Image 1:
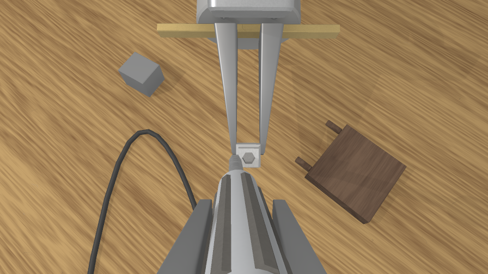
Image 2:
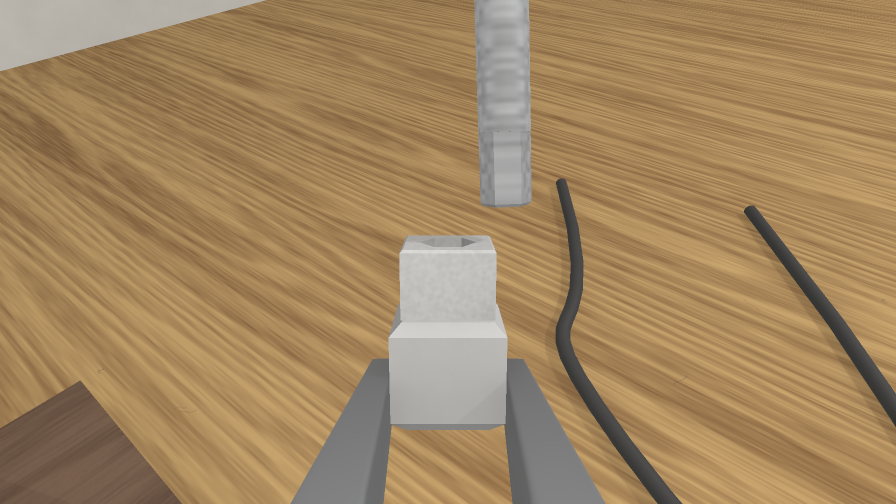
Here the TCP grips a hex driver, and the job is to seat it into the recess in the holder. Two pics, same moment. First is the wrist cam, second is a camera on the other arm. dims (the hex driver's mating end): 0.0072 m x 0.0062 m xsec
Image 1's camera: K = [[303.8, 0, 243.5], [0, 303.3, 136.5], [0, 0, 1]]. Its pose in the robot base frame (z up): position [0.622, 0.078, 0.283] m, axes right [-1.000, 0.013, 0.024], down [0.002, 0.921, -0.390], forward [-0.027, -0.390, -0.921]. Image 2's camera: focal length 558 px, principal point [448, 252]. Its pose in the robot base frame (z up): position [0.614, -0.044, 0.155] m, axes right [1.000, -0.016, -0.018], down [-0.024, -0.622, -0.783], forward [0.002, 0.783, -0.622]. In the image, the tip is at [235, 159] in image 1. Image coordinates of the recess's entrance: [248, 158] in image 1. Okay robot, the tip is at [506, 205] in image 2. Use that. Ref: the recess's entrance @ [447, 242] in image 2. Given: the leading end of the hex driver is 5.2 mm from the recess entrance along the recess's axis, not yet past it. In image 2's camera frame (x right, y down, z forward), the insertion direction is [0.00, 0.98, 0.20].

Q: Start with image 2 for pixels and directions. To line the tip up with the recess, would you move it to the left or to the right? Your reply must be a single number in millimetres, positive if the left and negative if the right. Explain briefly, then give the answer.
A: Tip at [506, 205], recess at [447, 242]
Gap along the axis ≈ 5.2 mm
Pushed straight in, it lands at [505, 241]
Its miss has a component of 57.4 px to the right
Scale that way ≈ 7.08 px/mm
Offset = 57.4 / 7.08 = 8.1 mm
Answer: 8.1
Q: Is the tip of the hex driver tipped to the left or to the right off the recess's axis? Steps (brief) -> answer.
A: Tip at [506, 205]
20 mm back along its center line: [502, 55]
If it were straight, that would be at [509, 55]
The difference has a component of 6.5 px to the left
At about 7.55 px/mm, that's 6.5 / 7.55 = 0.9 mm
Its tail end leans asin(0.9 / 20) = 3° that way, so its tip points to the right
Answer: Right
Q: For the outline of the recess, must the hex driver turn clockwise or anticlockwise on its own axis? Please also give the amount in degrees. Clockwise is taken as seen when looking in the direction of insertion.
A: 0°
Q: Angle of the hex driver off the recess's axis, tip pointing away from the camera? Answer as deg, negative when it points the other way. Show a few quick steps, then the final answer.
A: If it were straight, the hex driver would be seen about 83° from end-on
It's seen about 85° from end-on
Its tail end leans 85 - 83 = 2° further from the camera, so its tip points nearer to the camera
Answer: -2
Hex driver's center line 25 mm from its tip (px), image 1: [235, 168]
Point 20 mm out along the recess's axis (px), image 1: [249, 163]
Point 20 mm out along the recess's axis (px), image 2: [447, 95]
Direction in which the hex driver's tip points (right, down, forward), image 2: [0.04, 0.98, 0.17]
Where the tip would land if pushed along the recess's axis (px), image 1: [235, 158]
